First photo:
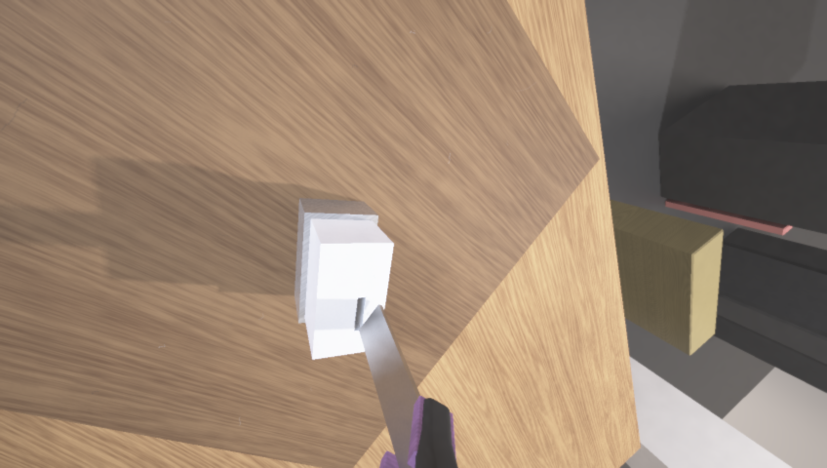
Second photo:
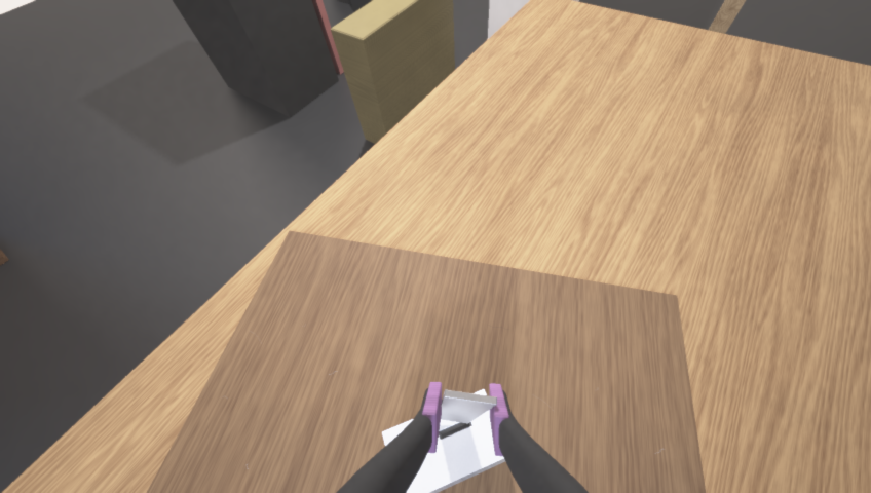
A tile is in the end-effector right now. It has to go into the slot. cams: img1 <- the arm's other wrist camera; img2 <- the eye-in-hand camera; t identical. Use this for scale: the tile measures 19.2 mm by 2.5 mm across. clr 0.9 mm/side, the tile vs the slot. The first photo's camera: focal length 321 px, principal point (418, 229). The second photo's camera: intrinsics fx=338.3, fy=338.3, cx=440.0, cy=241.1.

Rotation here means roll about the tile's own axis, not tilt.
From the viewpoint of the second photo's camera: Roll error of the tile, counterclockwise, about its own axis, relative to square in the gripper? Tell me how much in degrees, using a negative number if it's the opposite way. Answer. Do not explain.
-5

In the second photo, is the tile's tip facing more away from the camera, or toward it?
Away

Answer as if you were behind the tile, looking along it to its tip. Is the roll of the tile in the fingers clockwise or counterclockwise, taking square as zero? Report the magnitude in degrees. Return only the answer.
5° clockwise

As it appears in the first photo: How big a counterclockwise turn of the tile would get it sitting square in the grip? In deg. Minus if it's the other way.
5
